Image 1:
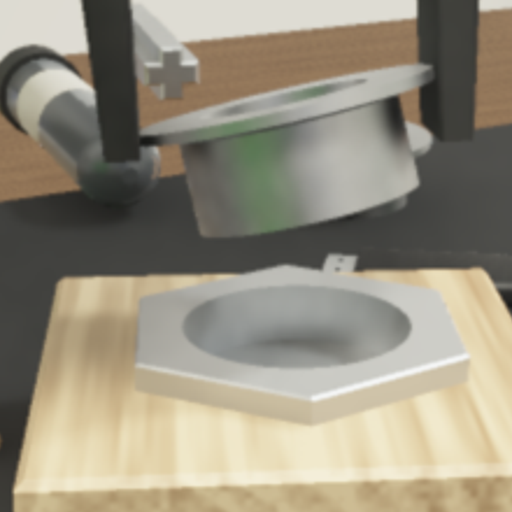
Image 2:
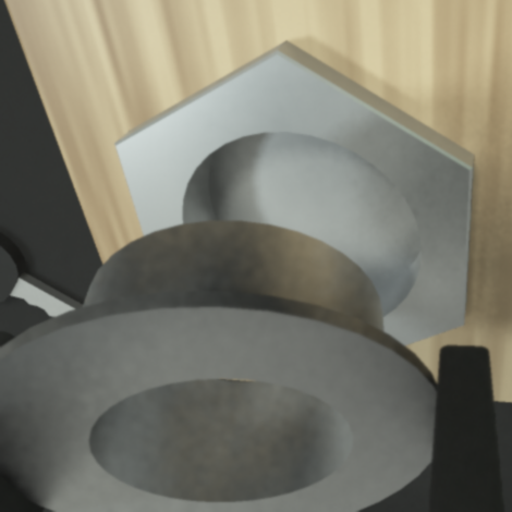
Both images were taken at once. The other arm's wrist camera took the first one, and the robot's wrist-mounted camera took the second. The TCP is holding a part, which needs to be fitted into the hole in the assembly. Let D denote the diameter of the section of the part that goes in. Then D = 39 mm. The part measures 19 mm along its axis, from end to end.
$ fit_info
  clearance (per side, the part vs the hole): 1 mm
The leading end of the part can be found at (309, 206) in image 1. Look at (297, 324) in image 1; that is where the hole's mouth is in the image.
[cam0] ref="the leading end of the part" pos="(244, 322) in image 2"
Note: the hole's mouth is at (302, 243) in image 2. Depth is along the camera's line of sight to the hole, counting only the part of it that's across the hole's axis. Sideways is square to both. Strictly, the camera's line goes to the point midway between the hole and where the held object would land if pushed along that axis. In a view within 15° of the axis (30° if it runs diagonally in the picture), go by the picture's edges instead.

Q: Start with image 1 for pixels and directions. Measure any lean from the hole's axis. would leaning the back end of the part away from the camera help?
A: no
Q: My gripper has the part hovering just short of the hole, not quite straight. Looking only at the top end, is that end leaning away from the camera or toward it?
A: Away from the camera.
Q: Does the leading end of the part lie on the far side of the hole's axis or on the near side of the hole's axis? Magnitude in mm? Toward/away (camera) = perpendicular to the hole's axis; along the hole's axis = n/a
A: Near side, 1.3 mm
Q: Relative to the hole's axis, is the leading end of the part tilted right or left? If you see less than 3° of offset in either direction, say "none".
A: Right
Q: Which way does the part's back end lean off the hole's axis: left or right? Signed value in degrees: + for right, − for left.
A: -13
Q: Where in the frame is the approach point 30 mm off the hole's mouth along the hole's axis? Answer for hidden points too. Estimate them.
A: (297, 162)
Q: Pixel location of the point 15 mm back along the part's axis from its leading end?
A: (290, 123)
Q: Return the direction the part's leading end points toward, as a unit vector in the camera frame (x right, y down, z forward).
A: [0.22, 0.97, 0.14]
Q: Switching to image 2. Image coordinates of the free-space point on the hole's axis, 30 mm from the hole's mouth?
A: (239, 370)
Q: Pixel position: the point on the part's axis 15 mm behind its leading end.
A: (232, 416)
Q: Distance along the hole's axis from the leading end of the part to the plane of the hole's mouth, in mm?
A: 22.3 mm
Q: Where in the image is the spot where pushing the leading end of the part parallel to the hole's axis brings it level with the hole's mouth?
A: (290, 235)
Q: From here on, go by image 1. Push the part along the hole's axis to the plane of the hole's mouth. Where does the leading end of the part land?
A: (308, 326)
